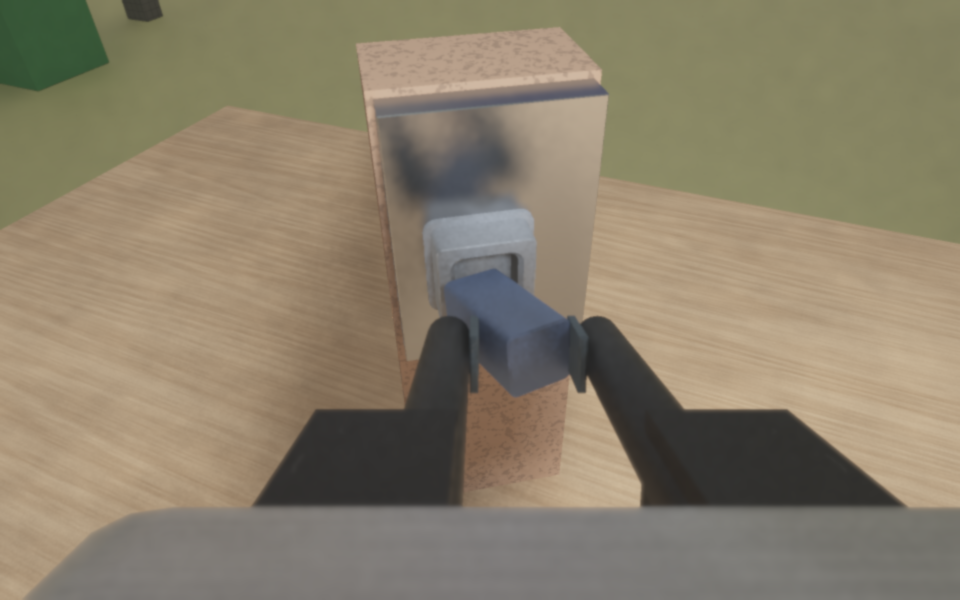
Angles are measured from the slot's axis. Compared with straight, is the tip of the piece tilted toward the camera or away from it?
The tip is tilted 9° away from the camera.
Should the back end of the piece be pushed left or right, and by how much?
Left, 19°
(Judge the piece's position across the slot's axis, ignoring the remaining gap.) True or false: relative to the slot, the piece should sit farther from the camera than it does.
False
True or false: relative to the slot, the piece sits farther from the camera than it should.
True
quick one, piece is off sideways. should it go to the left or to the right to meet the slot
to the right
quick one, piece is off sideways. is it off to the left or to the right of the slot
to the left
